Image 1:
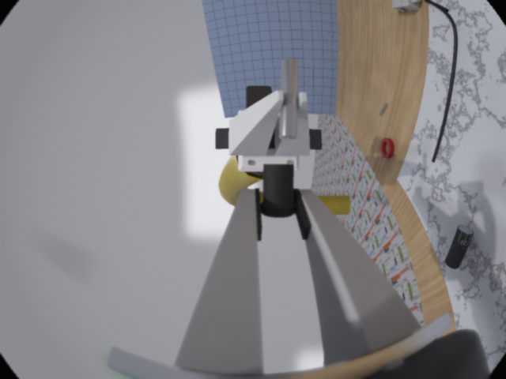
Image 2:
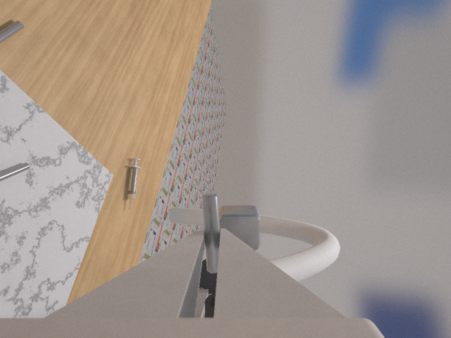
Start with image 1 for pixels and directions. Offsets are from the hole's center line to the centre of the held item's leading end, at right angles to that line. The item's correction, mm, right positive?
-4 mm
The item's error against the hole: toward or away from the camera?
Toward
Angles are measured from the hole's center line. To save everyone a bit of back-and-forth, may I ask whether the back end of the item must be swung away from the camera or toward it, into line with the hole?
Away
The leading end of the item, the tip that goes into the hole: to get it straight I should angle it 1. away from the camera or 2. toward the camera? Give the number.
2
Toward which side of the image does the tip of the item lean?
Left
